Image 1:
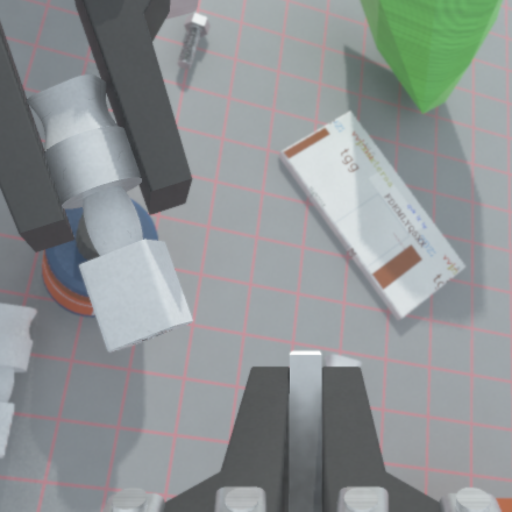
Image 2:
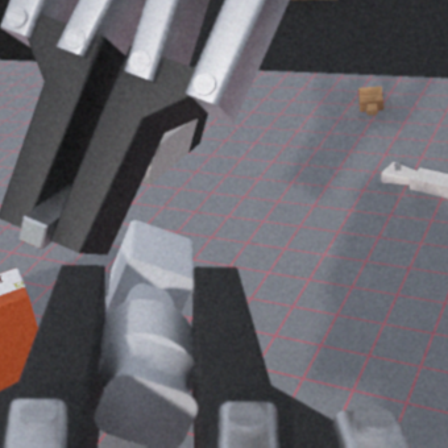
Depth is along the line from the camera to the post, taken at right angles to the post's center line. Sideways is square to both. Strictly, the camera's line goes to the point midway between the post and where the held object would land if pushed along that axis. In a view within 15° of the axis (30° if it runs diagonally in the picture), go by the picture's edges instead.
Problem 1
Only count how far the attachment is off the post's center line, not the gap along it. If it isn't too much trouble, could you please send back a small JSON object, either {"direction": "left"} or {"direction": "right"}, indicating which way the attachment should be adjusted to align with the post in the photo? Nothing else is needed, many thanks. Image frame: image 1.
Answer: {"direction": "right"}
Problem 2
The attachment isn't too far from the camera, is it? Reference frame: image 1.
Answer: No, it isn't.
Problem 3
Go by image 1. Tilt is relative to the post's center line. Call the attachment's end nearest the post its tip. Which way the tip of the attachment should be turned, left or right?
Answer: It should be turned to the left.
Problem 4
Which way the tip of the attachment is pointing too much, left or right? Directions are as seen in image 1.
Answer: It points too much to the right.
